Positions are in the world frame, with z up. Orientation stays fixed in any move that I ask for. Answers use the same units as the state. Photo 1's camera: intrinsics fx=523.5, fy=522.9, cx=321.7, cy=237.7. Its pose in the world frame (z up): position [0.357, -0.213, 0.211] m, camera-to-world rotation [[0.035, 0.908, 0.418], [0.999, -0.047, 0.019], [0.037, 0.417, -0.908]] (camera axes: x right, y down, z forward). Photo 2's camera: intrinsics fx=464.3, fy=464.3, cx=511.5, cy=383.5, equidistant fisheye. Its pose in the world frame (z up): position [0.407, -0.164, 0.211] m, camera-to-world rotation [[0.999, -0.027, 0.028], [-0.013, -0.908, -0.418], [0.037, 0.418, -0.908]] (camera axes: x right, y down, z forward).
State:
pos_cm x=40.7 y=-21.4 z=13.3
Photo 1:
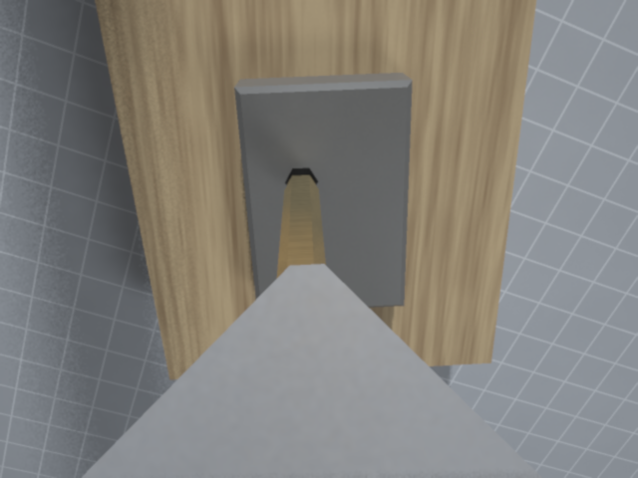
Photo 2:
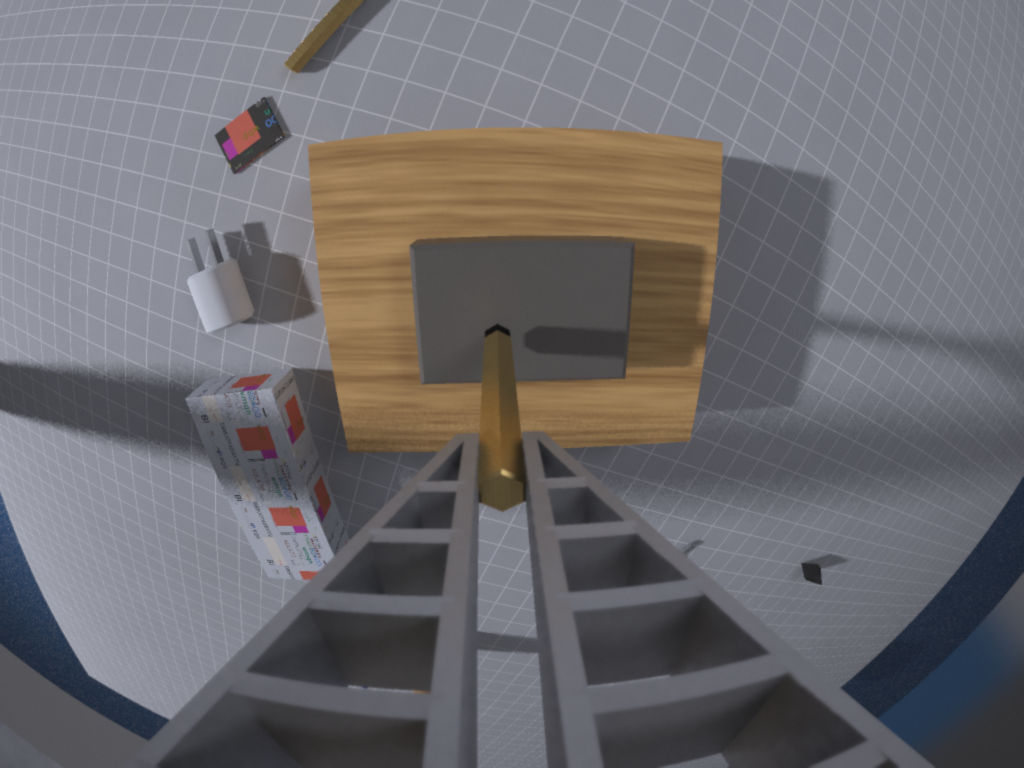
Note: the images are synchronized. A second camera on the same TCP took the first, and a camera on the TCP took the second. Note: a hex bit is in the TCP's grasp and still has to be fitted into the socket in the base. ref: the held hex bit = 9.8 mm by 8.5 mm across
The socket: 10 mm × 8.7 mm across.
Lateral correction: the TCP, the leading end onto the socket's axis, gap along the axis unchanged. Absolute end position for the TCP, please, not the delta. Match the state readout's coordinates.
x=40.7 y=-21.4 z=13.3

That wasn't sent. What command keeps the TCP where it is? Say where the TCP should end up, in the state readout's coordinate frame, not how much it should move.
x=40.7 y=-21.4 z=13.3
